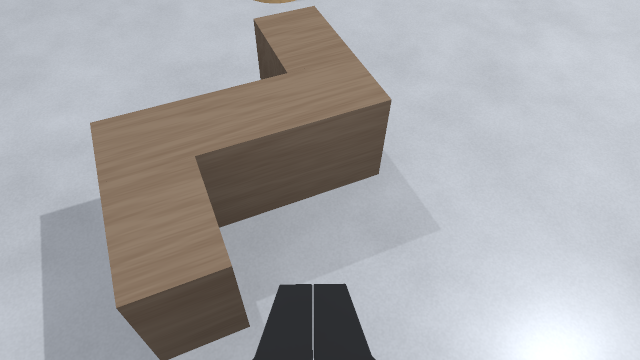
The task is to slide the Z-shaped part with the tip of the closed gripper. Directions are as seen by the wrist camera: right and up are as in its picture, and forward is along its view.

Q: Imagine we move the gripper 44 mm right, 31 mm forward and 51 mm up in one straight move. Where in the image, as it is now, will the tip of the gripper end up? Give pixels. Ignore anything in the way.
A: (473, 103)

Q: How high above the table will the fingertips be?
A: 35 mm

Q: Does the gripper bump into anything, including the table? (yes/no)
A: no

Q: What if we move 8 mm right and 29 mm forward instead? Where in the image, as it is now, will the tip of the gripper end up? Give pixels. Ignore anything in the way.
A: (342, 287)

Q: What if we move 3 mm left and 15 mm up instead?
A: (297, 249)

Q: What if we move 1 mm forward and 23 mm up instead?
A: (313, 208)

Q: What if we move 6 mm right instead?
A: (343, 321)
